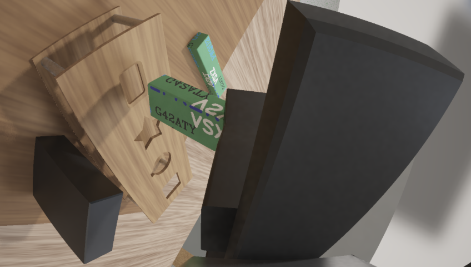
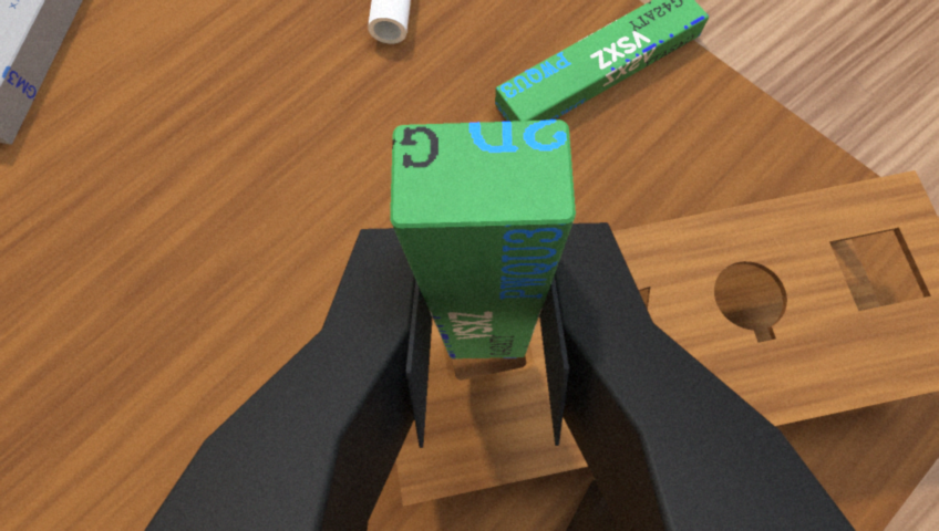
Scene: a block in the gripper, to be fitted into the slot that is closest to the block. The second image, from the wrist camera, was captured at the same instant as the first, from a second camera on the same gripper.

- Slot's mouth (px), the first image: (134, 85)
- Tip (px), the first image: (157, 95)
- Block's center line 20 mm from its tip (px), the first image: (190, 111)
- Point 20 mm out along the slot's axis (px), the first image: (161, 99)
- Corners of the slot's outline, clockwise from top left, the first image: (119, 76), (139, 62), (147, 92), (130, 106)
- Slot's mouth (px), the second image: (487, 349)
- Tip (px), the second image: (486, 334)
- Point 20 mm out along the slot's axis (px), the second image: (486, 335)
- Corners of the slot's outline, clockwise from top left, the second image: (447, 334), (517, 319), (528, 365), (456, 381)
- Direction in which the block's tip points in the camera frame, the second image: [0.03, 0.31, 0.95]
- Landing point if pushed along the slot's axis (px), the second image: (486, 345)
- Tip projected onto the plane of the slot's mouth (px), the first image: (135, 84)

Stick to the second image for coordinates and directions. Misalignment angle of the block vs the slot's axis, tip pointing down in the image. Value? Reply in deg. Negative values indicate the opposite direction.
0.2

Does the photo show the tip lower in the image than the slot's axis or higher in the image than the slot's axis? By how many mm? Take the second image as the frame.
Higher, 1.0 mm

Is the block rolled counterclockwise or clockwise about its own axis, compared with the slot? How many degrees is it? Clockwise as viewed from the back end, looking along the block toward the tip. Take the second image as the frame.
Clockwise, 10.6°

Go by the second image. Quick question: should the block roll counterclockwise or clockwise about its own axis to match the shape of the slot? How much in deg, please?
Counterclockwise, 10.6°
